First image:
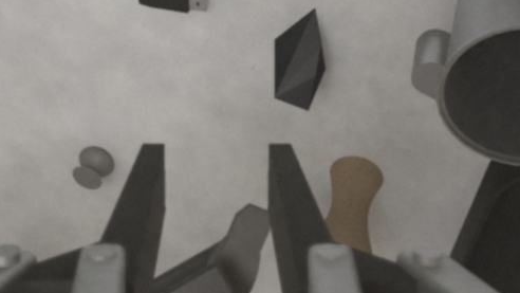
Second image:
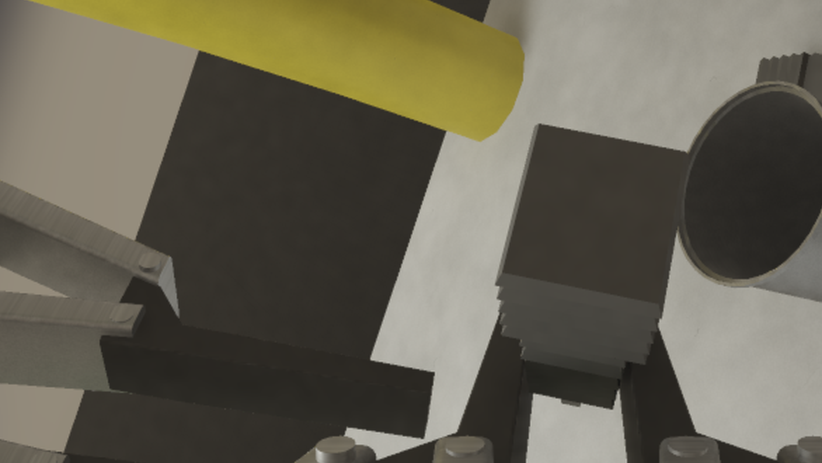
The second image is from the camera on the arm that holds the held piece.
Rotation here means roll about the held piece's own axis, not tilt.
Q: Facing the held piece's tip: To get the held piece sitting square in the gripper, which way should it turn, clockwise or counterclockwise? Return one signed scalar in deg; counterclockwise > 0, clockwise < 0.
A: -11
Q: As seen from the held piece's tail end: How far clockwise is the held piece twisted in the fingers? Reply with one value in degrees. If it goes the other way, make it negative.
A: +11
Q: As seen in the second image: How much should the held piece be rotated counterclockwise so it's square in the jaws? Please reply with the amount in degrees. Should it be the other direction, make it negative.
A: +11
